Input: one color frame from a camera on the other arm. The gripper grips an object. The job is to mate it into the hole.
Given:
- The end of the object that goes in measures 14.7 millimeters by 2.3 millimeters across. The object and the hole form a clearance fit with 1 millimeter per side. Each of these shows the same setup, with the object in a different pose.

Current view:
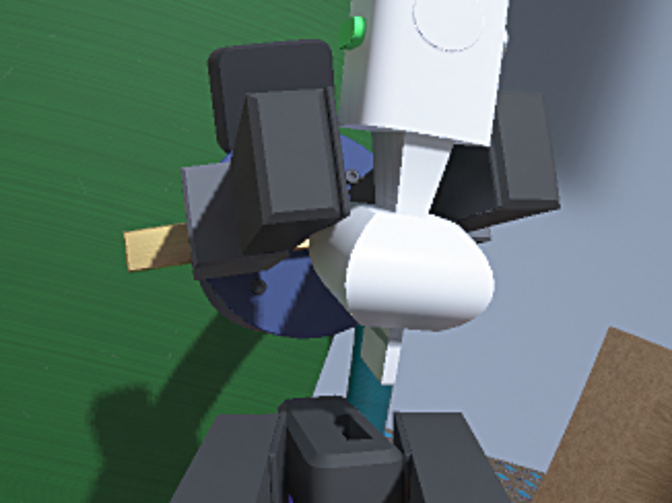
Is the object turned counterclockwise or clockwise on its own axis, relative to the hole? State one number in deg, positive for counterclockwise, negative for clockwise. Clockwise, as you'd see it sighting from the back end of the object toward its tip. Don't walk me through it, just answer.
0.0
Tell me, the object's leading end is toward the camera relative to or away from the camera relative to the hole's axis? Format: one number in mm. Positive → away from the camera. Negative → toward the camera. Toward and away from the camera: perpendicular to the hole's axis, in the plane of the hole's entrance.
2
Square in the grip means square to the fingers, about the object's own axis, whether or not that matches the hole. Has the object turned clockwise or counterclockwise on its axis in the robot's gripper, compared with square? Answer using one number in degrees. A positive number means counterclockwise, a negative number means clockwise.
-1.4
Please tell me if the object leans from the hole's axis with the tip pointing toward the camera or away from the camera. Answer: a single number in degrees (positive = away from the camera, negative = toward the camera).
8.1
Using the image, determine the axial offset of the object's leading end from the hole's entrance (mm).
10 mm

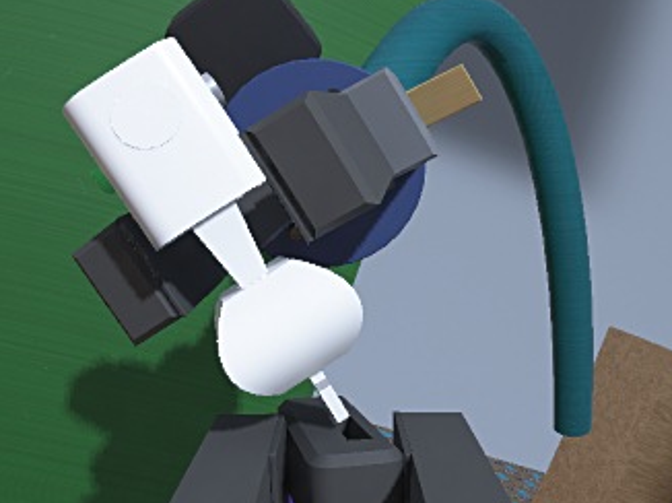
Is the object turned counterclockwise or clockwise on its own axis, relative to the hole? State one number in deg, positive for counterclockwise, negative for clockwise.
-1.6
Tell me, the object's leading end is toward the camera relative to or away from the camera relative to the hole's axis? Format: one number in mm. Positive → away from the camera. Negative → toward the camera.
4
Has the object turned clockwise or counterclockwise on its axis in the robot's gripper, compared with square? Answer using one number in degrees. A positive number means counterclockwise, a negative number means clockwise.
22.3
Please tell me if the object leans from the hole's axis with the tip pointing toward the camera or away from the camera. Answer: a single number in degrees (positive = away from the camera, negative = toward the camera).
8.1
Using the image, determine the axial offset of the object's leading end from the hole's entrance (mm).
2 mm

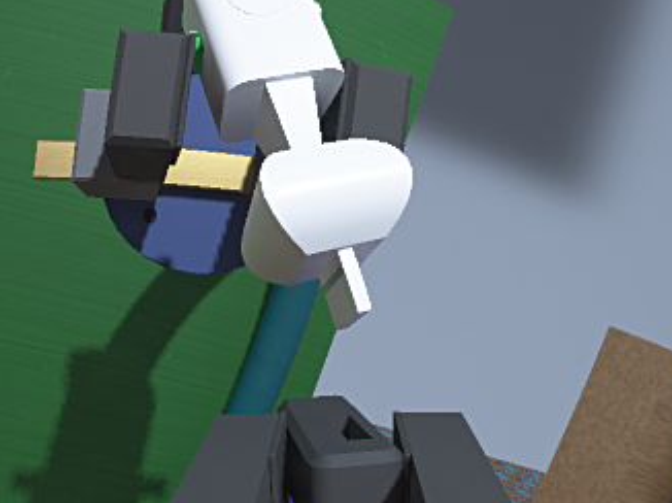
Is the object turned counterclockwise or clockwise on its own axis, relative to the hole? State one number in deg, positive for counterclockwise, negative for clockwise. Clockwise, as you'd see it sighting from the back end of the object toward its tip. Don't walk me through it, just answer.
4.1
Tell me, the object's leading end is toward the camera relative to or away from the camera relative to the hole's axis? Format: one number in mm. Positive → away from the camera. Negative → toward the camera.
-5
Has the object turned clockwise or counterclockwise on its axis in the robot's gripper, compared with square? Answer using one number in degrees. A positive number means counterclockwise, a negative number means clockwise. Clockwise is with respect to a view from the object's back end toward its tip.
-5.0
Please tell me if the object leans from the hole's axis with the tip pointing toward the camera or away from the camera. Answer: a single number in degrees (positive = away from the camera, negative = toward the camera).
-14.9
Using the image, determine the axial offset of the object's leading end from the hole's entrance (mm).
20 mm

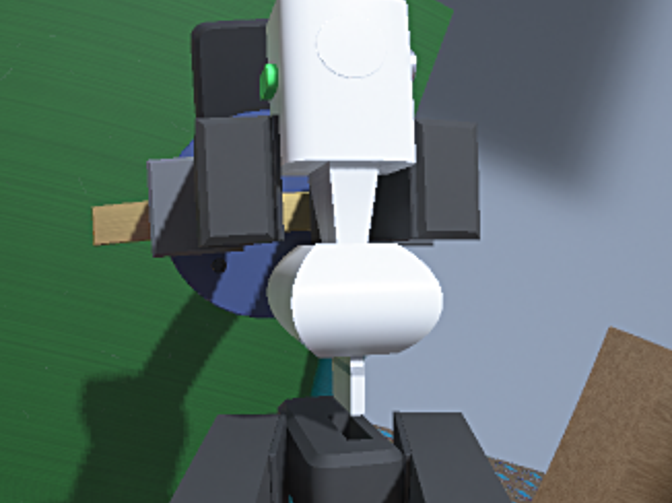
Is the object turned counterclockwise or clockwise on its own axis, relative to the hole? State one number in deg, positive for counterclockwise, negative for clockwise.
0.0
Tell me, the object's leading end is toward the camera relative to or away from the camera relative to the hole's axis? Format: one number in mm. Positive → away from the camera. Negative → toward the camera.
0
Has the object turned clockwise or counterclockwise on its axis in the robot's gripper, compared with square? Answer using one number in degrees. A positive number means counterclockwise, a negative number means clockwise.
0.0
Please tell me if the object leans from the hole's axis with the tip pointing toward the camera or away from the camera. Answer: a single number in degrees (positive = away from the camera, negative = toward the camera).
0.0
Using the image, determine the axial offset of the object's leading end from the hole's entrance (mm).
4 mm

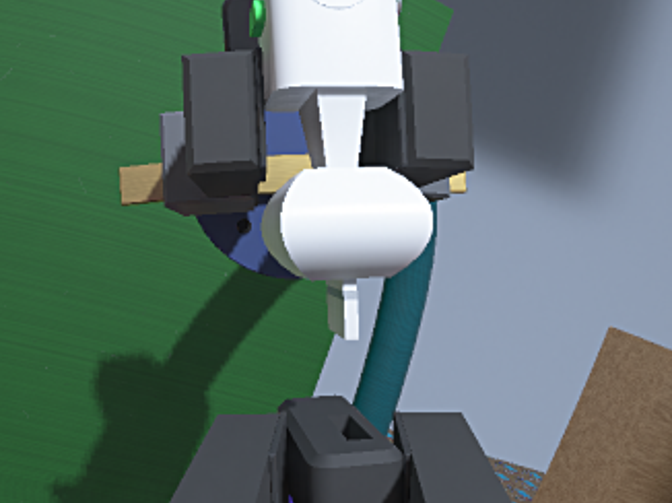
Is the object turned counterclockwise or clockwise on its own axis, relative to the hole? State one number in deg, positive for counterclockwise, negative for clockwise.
-0.8
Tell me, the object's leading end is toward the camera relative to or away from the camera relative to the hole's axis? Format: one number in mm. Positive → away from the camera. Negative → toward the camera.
2
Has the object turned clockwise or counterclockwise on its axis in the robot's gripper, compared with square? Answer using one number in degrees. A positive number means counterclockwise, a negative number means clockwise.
4.9
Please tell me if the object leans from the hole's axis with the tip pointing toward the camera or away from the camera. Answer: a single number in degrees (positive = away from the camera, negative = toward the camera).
1.4
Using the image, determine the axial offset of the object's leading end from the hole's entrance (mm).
17 mm

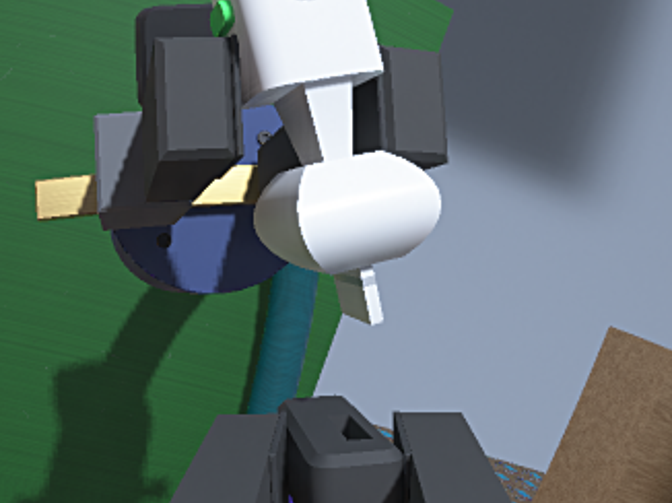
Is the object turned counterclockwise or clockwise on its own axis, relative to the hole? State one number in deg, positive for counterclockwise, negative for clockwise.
6.5
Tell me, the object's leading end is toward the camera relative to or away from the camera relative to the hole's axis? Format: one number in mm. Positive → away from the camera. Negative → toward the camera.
4
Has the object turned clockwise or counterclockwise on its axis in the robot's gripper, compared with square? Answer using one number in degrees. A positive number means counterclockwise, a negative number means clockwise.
0.3
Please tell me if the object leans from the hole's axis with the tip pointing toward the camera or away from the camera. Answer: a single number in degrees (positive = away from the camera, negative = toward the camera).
7.1
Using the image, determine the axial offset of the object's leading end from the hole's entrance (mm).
19 mm

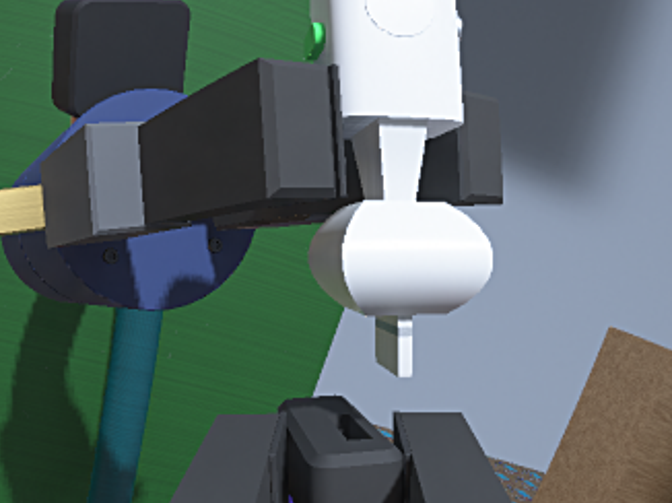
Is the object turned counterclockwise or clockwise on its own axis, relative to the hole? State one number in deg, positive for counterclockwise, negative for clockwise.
-1.2
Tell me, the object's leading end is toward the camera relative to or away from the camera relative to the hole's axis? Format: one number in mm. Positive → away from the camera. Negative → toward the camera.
-1
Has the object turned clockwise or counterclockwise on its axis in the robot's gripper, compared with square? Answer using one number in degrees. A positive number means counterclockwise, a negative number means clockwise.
-25.4
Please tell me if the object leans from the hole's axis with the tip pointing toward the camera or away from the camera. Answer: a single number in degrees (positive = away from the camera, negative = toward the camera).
0.0
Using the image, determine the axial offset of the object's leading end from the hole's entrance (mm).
11 mm
